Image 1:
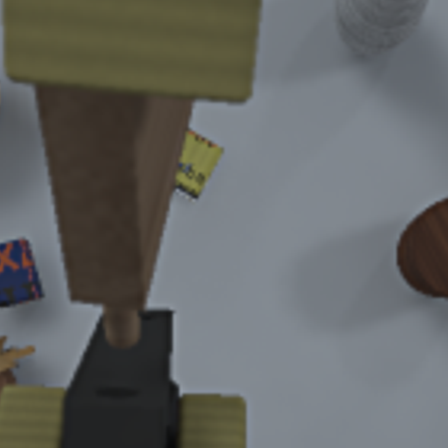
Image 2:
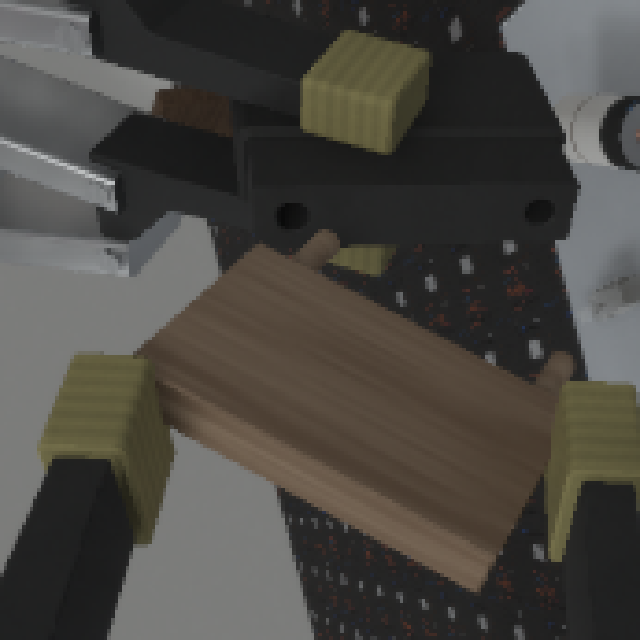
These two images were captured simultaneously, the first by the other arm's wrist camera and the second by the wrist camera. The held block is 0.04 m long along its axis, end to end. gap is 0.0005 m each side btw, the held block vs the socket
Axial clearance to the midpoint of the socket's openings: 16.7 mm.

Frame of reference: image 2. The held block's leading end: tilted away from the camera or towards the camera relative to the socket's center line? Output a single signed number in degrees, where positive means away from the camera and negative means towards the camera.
15
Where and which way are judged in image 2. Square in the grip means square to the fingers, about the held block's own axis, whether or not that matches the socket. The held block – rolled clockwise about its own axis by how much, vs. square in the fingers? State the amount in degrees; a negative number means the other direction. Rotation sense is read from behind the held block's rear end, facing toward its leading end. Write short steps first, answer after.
Across its leading end, its midline runs from (318, 234) to (576, 366)
Square in the fingers, that would run from (317, 256) to (583, 345)
So it's rolled about 11° clockwise
=> 11
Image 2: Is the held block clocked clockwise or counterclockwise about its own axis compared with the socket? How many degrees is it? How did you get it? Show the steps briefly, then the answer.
Across its leading end, its midline runs from (318, 234) to (576, 366)
Matched to the socket, that would run from (317, 248) to (581, 353)
So it's rolled about 7° clockwise
=> Clockwise, 7°
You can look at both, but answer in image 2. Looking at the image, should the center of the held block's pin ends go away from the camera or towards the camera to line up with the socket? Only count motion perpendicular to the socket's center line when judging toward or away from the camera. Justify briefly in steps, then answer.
Image 2: leading end at (445, 299), socket at (421, 215)
Image 1: leading end at (151, 226), socket at (128, 347)
Let g be the gap along the axis, d the offset away from image 2's camera, and s the offset to the right in image 2
s ≈ 0.0 mm
In image 2 it looks 12.5 mm out along the axis: 0.62 g + 0.78 d = 12.5
In image 1 it looks 16.3 mm out along the axis: 0.96 g + 0.07 d + 0.26 s = 16.3
Solving: g = 16.8 mm, d = 2.7 mm
=> Towards
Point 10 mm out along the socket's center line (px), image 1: (130, 276)
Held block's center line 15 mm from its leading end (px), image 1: (146, 134)
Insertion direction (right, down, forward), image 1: [-0.07, 0.94, 0.33]
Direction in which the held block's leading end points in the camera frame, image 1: [-0.07, 0.55, 0.83]
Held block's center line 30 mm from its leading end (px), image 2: (343, 428)
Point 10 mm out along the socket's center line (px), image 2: (433, 256)
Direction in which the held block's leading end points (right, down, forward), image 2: [0.38, -0.60, 0.71]
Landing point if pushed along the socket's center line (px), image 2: (424, 228)
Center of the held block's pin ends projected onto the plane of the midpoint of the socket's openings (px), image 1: (147, 346)
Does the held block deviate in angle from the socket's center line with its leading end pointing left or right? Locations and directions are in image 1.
Right
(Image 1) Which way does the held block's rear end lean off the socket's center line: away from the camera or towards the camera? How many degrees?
Towards, 37°
